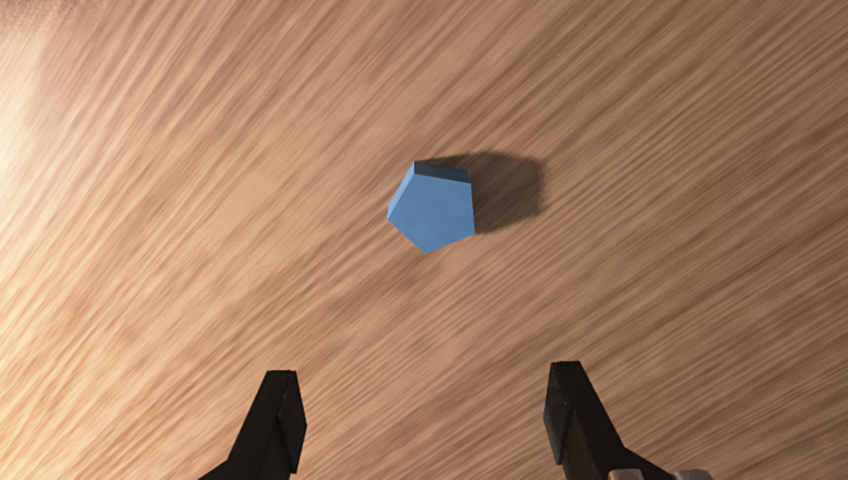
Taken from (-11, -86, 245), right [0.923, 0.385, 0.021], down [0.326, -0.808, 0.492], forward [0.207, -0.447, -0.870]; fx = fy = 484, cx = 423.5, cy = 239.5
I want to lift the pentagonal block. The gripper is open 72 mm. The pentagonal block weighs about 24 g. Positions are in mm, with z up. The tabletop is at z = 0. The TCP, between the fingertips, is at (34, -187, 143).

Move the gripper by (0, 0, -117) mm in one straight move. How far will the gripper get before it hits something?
All the way

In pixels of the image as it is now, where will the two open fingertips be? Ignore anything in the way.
(347, 218) and (490, 214)
